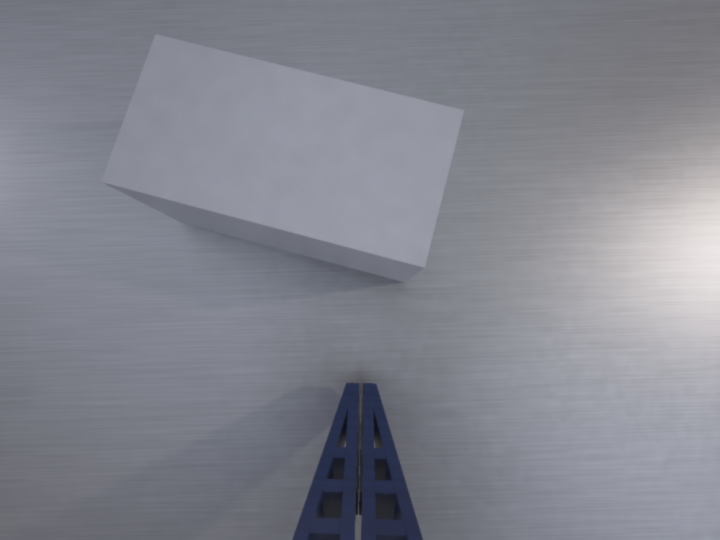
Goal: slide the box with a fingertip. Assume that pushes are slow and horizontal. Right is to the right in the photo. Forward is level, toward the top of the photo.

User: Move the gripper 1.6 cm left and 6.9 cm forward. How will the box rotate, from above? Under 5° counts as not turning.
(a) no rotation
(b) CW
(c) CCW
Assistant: c

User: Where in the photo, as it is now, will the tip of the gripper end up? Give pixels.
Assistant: [318, 201]
